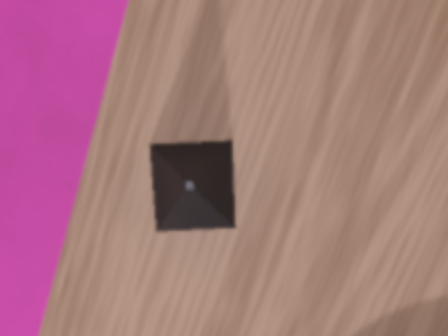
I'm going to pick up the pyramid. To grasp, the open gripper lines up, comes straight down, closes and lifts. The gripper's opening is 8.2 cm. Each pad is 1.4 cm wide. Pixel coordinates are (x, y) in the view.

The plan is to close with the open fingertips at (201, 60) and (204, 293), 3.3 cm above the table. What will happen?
It's held firmly, and lifts cleanly.
